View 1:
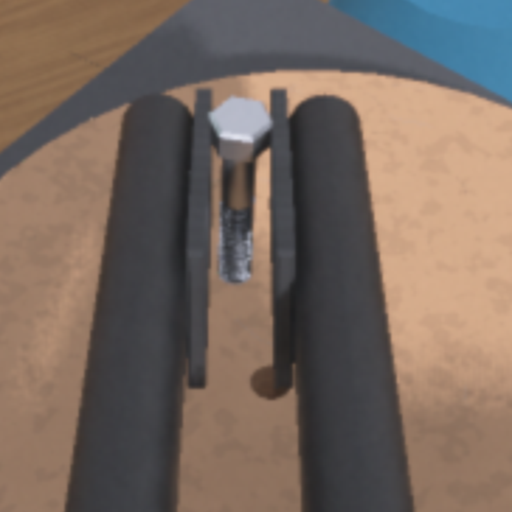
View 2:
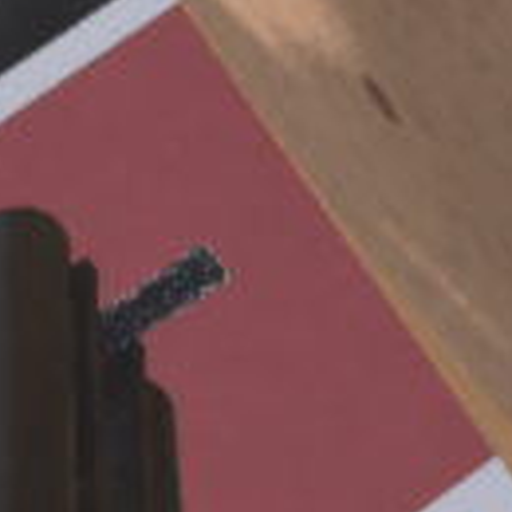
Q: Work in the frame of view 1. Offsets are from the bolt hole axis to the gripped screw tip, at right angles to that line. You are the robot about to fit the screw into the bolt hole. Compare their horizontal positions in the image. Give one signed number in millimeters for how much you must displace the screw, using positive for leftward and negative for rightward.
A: -3.4 mm

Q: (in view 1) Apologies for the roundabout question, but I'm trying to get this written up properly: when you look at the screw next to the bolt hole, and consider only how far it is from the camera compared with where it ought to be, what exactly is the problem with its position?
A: It's too far from the camera
